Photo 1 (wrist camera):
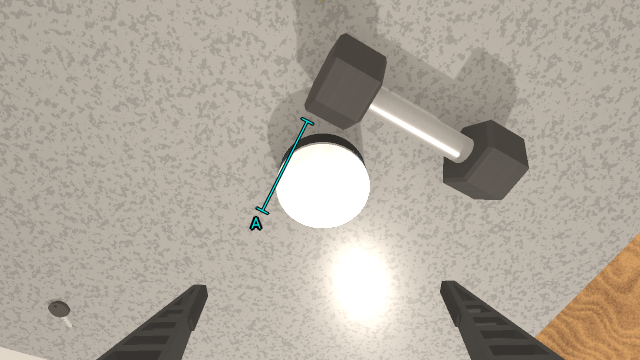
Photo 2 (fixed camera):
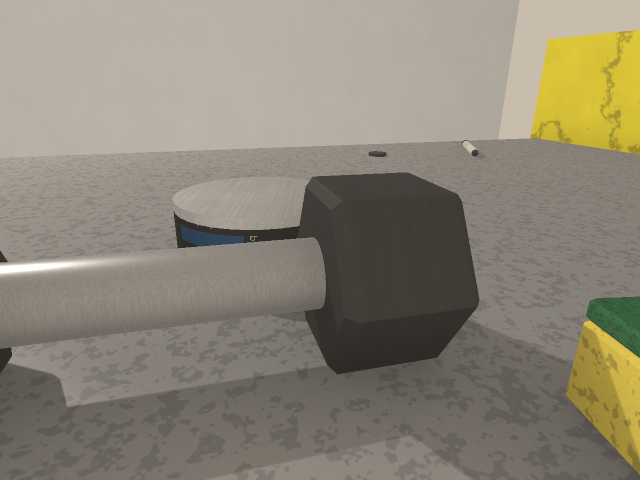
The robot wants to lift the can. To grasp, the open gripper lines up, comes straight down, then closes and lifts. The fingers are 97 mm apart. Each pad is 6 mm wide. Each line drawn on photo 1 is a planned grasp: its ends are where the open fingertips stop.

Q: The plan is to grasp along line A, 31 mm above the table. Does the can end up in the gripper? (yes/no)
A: no
